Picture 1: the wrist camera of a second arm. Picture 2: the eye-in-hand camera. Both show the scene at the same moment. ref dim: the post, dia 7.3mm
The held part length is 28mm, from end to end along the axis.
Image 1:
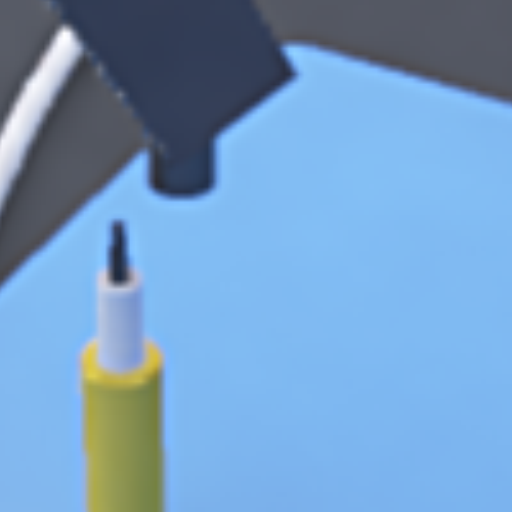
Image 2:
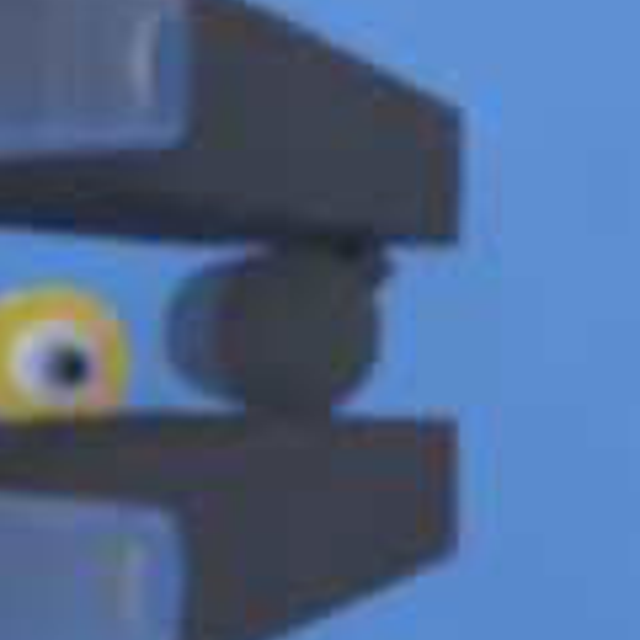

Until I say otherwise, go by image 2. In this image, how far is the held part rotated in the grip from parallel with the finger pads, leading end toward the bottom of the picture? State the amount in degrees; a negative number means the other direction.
0

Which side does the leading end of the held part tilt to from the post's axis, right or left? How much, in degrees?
0°

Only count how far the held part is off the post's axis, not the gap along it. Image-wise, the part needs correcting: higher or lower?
Lower

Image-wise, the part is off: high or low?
High
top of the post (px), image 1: (117, 224)
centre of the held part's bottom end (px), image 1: (181, 180)
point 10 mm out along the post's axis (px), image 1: (116, 166)
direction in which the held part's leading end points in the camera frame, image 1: [-0.02, 0.81, 0.59]
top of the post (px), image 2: (75, 369)
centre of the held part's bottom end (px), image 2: (233, 331)
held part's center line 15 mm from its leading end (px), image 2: (264, 331)
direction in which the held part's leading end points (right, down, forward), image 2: [-0.16, 0.00, 0.99]
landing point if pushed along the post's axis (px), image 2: (229, 331)
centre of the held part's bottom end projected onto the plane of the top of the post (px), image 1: (181, 194)
